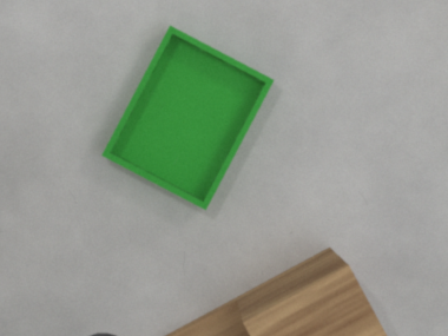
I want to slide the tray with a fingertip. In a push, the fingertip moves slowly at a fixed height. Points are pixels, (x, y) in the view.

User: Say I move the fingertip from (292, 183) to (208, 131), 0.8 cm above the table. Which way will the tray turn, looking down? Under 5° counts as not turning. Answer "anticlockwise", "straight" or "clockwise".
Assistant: straight
